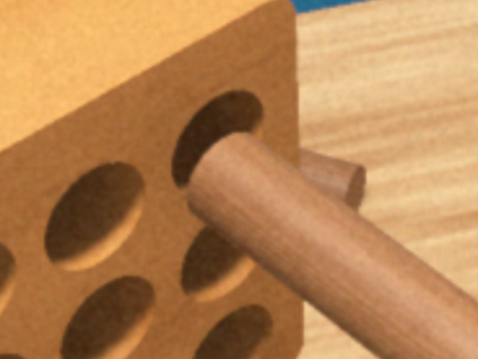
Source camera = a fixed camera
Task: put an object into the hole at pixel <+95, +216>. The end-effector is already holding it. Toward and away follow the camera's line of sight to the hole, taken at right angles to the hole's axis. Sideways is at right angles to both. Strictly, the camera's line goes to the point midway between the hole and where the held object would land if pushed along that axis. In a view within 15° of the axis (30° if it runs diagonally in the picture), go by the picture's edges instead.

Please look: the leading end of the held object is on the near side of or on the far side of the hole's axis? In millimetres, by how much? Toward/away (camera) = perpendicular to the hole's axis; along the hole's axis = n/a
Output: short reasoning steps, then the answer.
Leading end at (222, 175), hole at (95, 216)
Gap along the axis ≈ 6.1 mm
Pushed straight in, it lands at (197, 154)
Its miss has a component of 40.0 px to the far side
Scale that way ≈ 4.02 px/mm
Offset = 40.0 / 4.02 = 10.0 mm
=> Far side, 10.0 mm

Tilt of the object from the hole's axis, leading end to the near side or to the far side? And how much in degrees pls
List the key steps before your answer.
Leading end at (222, 175)
30 mm back along its center line: (365, 282)
If it were straight, that would be at (359, 281)
The difference has a component of 6.0 px to the far side
At about 3.58 px/mm, that's 6.0 / 3.58 = 1.7 mm
Its rear end leans asin(1.7 / 30) = 3° that way, so its leading end points to the near side
=> Near side, 3°

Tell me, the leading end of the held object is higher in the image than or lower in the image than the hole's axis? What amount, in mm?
Higher, 16.7 mm

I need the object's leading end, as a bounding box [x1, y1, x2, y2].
[186, 132, 258, 217]

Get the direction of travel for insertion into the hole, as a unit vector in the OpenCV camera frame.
[-0.66, -0.49, 0.57]

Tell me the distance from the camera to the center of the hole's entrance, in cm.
29.3 cm

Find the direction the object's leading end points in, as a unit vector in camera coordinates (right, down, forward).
[-0.69, -0.50, 0.53]

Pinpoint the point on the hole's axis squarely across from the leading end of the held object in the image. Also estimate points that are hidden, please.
(121, 238)

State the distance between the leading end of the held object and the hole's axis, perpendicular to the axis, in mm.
19.4 mm
